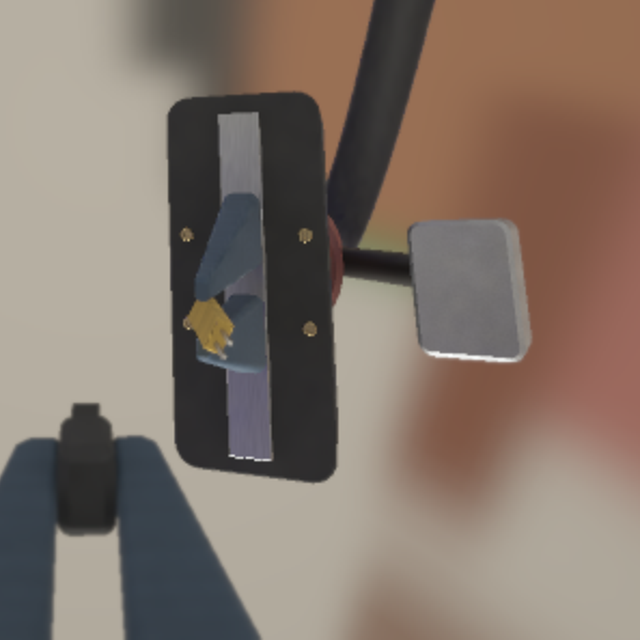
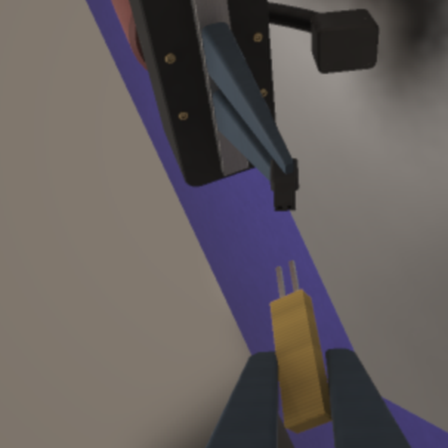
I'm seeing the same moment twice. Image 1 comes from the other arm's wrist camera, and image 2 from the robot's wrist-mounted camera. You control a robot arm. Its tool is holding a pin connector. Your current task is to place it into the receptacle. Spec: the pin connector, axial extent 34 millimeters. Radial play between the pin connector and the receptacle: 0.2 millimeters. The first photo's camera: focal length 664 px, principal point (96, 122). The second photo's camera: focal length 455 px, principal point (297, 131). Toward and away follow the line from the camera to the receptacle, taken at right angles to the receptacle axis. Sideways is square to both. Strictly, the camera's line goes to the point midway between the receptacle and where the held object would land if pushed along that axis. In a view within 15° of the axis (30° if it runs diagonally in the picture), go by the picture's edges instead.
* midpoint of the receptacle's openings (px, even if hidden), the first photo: (86, 428)
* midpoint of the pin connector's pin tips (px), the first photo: (227, 350)
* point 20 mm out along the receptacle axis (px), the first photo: (85, 391)
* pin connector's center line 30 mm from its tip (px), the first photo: (203, 311)
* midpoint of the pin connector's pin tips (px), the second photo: (285, 264)
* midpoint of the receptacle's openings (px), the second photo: (284, 207)
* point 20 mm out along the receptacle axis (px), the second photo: (285, 254)
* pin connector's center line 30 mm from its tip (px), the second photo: (306, 402)
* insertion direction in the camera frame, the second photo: [-0.03, -0.63, 0.78]
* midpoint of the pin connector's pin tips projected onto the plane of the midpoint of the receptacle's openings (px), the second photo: (283, 137)
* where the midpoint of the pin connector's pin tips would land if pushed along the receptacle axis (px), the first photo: (290, 417)

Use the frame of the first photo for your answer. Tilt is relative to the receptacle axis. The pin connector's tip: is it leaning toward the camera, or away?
away

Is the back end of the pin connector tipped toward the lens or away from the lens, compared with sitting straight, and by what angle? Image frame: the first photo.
Toward the lens, 6.4°

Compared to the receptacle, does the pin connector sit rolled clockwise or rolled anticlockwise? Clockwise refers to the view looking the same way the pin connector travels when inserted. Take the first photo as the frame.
anticlockwise

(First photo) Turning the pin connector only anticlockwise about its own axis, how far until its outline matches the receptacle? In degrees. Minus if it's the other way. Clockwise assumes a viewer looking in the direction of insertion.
-26.0

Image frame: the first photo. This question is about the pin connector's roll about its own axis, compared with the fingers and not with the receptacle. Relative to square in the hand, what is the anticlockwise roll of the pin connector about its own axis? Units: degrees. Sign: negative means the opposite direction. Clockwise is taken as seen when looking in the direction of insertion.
26.0

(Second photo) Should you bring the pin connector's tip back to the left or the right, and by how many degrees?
The right, 7.0°

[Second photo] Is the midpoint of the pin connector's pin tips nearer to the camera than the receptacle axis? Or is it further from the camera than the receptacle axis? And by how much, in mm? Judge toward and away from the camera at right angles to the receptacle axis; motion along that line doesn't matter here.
nearer, 32.9 mm

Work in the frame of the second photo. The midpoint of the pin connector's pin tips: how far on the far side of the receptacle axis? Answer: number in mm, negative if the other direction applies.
-32.9
